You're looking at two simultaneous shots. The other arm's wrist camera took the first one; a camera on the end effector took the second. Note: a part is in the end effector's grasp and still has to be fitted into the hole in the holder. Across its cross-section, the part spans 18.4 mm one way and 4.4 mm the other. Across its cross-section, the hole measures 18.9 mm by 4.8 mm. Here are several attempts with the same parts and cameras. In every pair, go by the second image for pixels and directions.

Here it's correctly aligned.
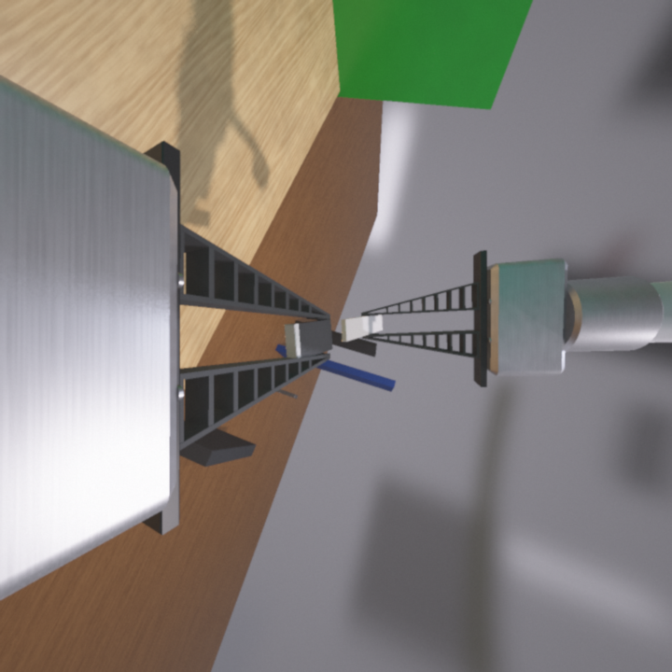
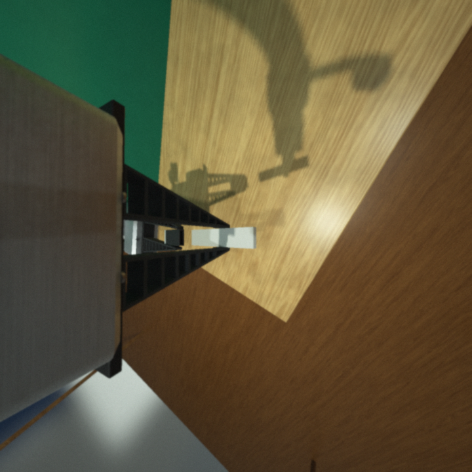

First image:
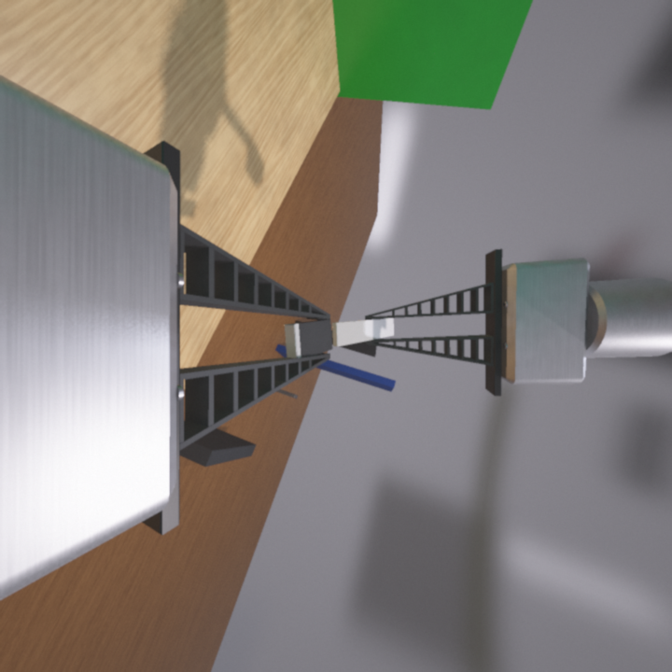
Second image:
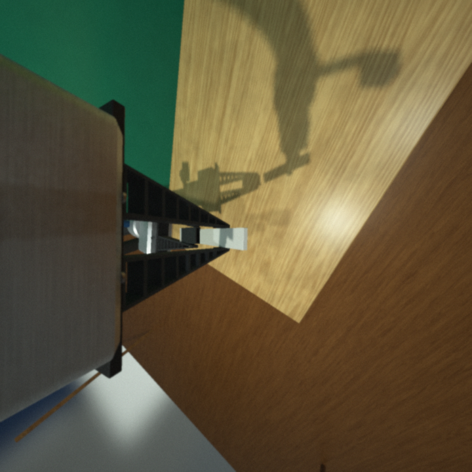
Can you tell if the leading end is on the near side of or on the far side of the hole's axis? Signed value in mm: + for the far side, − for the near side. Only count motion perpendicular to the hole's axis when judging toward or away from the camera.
-1.0

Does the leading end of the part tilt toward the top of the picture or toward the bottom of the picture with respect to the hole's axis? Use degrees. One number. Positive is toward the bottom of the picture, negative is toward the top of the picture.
-1

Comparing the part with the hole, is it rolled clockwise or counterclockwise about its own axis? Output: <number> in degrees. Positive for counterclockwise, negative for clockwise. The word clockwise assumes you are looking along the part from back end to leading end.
0
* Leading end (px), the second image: [201, 236]
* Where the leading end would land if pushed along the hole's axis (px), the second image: [197, 236]

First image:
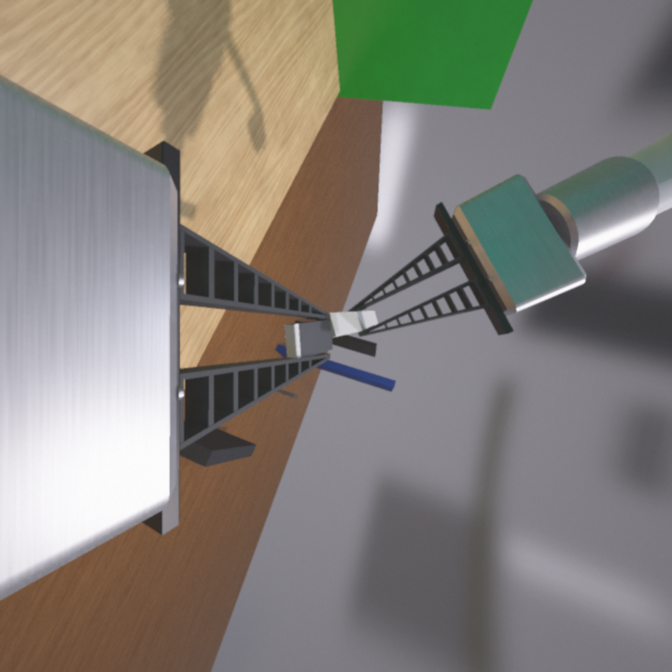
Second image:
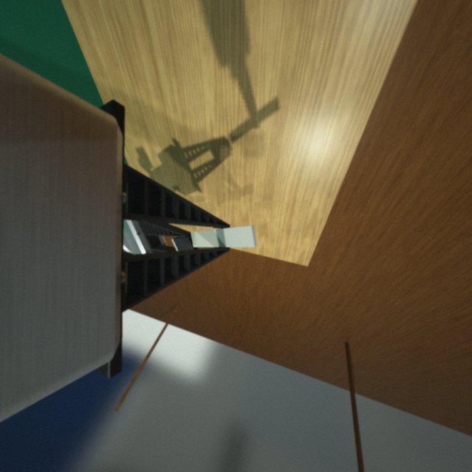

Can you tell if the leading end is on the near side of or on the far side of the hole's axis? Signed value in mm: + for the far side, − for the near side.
-2.8

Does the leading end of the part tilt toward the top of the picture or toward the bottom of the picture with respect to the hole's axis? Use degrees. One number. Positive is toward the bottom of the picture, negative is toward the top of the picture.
-1

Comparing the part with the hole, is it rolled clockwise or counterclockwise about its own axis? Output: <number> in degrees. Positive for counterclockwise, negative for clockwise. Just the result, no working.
-14
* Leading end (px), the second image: [193, 239]
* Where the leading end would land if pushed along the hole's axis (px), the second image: [191, 239]
